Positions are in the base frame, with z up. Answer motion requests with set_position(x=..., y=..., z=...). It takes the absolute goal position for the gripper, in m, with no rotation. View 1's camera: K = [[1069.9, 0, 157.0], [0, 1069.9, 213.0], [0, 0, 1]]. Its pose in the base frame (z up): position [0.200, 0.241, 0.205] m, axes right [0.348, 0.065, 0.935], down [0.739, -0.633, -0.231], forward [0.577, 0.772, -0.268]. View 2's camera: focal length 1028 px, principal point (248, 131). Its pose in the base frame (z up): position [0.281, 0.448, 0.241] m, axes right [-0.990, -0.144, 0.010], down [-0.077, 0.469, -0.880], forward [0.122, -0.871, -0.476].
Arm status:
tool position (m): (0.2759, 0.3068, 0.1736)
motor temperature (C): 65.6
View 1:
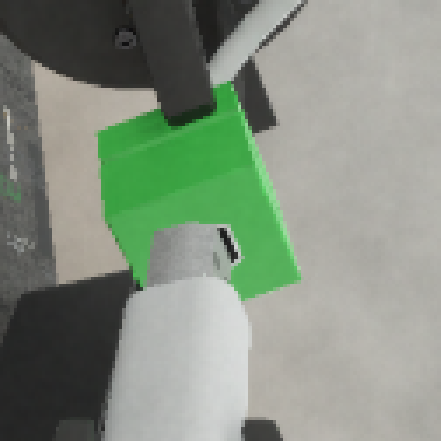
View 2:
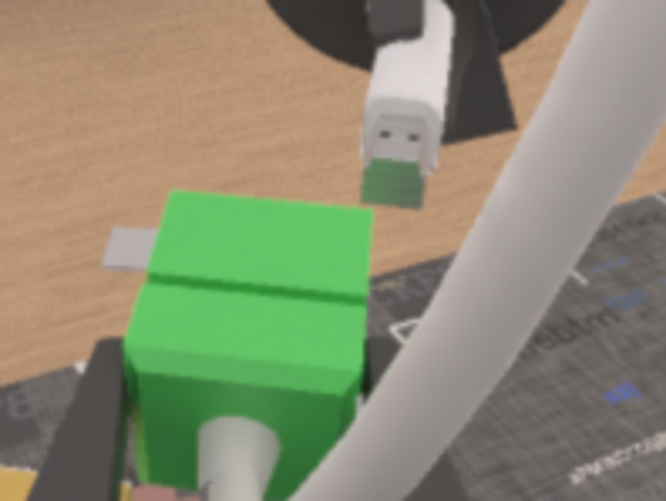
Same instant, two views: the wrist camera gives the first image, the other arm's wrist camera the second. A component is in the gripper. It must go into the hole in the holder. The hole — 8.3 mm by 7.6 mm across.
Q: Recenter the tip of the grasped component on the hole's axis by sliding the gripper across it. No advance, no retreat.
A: set_position(x=0.2893, y=0.3066, z=0.1727)
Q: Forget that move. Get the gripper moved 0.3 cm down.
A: set_position(x=0.2759, y=0.3068, z=0.1706)
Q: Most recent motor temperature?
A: 65.6 C
